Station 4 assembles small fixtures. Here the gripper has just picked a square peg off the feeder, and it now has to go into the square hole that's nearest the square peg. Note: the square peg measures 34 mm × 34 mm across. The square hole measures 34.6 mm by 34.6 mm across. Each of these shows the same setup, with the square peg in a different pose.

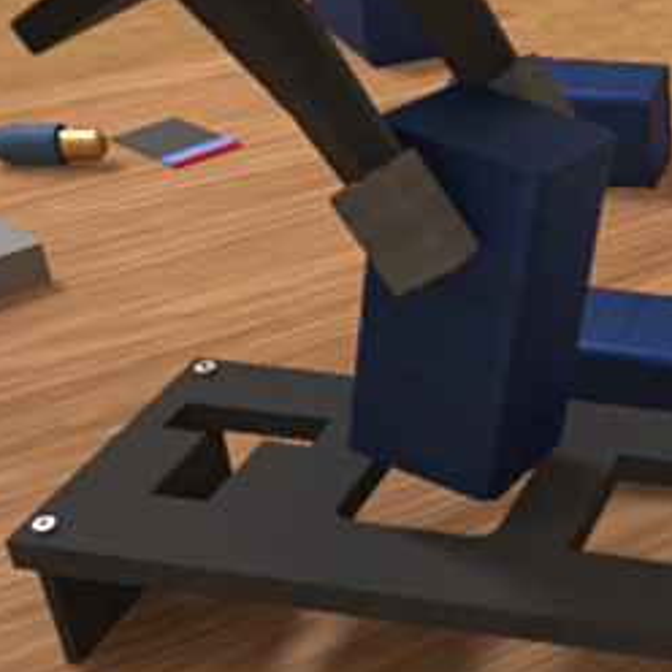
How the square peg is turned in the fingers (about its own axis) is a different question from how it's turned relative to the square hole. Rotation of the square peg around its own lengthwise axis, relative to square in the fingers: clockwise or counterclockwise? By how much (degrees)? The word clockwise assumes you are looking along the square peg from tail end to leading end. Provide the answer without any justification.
clockwise, 1.1°

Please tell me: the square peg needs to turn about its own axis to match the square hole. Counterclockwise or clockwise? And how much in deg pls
counterclockwise, 7.7°
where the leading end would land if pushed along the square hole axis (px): (462, 479)

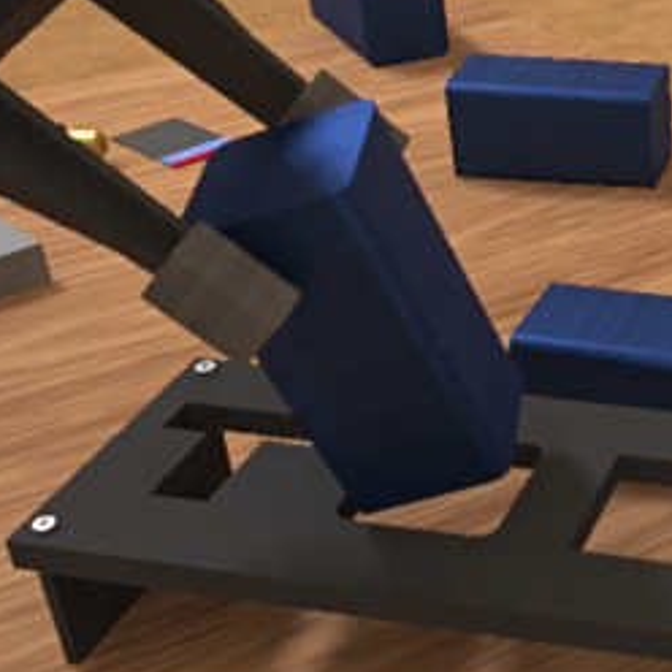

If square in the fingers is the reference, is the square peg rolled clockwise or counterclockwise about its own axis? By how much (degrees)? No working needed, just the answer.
counterclockwise, 16.2°

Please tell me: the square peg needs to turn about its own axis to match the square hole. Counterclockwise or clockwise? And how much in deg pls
clockwise, 13.0°
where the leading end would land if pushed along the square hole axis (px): (446, 474)

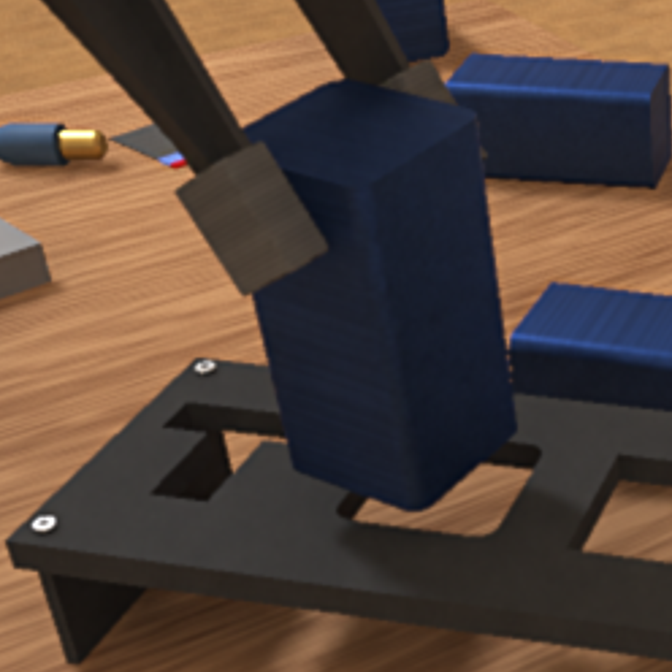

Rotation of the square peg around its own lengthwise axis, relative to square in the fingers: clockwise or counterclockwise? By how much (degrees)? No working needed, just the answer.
clockwise, 0.9°

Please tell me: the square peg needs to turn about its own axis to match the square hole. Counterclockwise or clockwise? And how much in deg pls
counterclockwise, 16.1°
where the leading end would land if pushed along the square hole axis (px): (414, 497)
